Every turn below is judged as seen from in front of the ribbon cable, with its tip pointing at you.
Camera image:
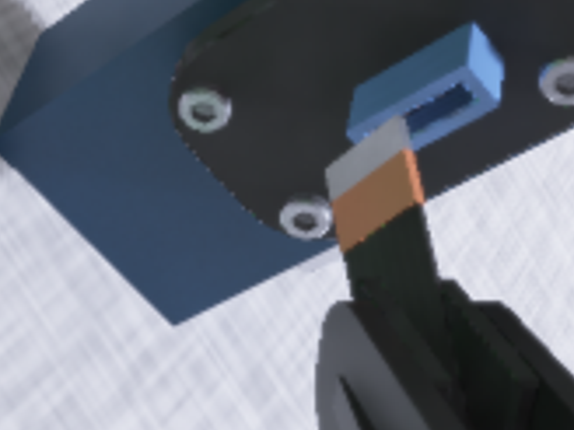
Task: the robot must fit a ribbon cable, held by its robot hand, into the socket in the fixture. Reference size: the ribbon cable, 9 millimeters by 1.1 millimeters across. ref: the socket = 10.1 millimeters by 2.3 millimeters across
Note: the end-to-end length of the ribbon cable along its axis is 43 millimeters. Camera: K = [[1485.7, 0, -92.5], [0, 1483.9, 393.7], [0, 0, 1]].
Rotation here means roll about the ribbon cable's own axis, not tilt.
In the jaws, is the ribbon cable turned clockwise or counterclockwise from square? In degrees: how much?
31 deg counterclockwise
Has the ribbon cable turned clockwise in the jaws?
No
